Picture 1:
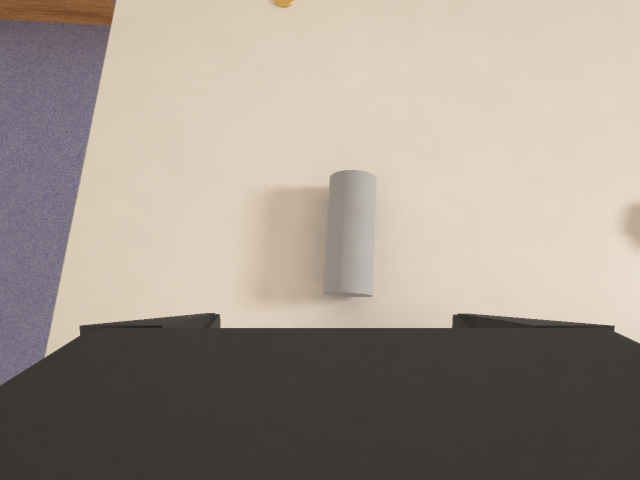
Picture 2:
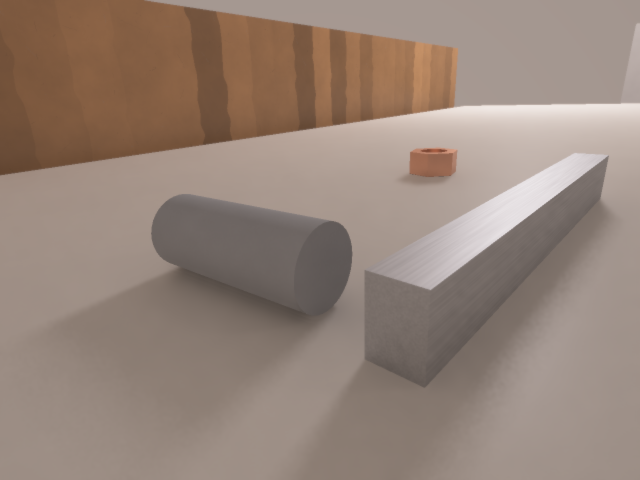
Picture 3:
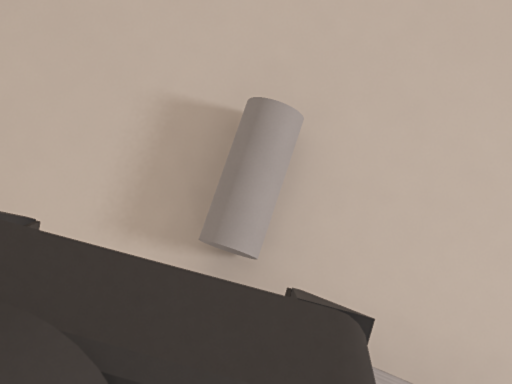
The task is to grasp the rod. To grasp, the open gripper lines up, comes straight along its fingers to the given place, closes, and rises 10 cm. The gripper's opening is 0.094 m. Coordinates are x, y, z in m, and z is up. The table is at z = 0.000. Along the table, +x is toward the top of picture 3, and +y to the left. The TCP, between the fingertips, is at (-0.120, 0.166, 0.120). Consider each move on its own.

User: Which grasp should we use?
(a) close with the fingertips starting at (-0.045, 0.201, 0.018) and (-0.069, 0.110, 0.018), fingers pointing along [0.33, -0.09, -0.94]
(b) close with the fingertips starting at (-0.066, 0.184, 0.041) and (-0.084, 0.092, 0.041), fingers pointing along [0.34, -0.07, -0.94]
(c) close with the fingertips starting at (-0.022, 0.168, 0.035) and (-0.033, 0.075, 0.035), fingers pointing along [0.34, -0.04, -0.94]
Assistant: (a)

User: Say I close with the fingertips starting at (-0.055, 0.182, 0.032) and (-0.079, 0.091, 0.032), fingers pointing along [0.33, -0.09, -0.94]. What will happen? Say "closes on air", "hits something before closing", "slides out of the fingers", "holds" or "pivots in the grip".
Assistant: slides out of the fingers

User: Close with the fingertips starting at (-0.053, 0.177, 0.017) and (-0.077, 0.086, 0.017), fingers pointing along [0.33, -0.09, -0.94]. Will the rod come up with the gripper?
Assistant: Yes.

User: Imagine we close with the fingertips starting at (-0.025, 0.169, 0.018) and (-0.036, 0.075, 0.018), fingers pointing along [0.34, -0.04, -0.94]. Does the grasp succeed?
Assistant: Yes.

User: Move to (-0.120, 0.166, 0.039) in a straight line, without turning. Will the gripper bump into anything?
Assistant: No

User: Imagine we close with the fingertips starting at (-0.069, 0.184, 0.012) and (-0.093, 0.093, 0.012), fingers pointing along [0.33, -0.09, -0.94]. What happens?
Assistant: It's held firmly, and lifts cleanly.

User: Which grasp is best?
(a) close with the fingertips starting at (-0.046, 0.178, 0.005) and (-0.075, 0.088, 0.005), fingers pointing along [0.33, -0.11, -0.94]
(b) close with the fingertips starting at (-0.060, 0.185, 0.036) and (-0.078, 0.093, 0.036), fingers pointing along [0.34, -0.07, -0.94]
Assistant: (a)

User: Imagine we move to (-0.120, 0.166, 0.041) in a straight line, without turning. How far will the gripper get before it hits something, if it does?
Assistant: All the way

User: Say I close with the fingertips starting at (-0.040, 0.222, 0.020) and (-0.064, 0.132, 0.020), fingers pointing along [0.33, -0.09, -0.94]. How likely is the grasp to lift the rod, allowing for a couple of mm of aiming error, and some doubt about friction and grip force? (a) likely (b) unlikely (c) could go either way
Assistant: b

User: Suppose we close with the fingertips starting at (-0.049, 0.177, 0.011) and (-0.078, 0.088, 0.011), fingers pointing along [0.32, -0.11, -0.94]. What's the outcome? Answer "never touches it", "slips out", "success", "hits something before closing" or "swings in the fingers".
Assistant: success
